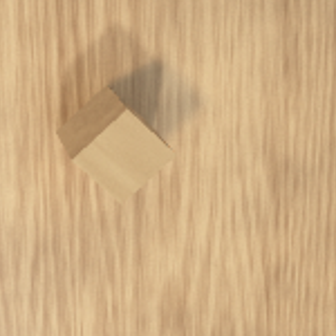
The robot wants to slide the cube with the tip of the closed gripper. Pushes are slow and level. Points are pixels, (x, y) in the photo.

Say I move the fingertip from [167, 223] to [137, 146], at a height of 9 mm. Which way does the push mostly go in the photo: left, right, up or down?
up

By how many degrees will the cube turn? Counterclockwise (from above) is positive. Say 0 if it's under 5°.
27
